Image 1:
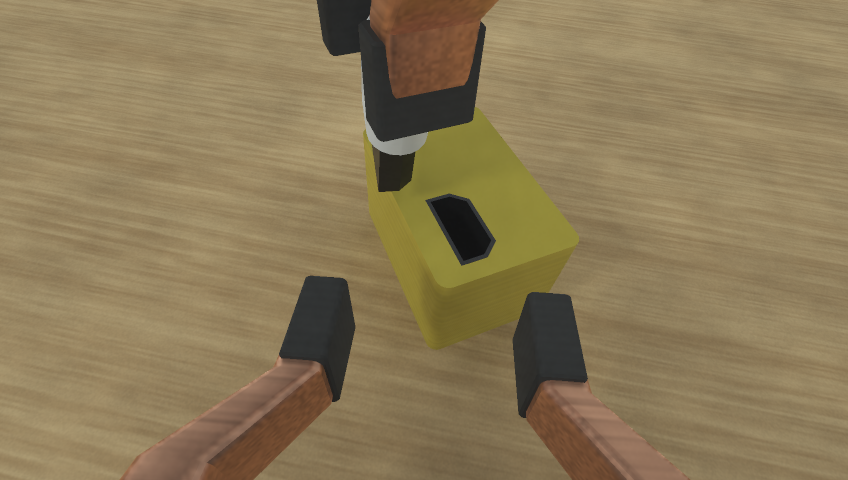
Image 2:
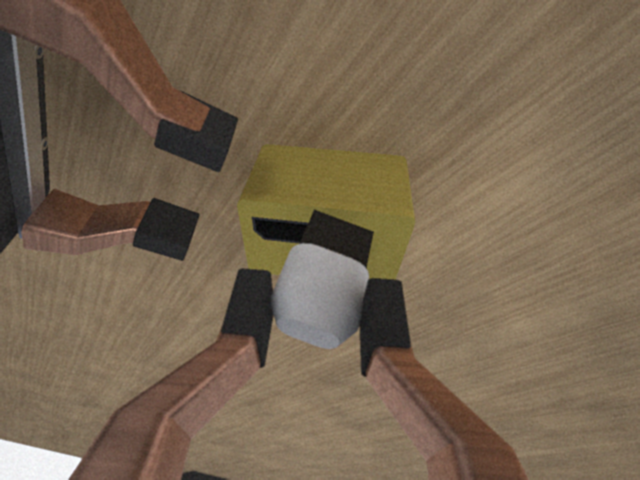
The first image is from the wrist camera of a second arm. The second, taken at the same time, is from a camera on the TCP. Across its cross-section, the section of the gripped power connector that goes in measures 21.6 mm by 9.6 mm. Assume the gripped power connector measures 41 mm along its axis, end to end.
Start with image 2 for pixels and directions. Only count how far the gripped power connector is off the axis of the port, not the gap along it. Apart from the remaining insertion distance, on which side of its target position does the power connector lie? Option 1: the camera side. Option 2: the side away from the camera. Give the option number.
1
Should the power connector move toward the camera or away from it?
away
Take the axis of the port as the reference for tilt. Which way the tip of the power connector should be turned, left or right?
It should be turned to the left.
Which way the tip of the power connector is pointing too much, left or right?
It points too much to the right.
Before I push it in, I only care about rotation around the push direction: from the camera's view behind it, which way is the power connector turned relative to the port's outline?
Clockwise
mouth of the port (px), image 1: (462, 225)
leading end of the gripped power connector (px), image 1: (390, 160)
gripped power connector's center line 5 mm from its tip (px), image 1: (391, 148)
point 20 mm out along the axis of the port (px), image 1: (473, 173)
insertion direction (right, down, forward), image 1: [-0.05, 0.60, 0.80]
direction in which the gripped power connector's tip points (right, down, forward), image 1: [-0.11, 0.48, 0.87]
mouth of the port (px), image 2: (283, 231)
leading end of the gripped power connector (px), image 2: (339, 228)
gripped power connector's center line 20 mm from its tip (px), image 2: (326, 272)
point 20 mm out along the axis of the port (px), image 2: (272, 270)
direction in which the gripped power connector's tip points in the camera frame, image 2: [0.27, -0.69, 0.67]
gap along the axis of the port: 9 mm
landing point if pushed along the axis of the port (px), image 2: (341, 211)
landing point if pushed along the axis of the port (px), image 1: (391, 183)
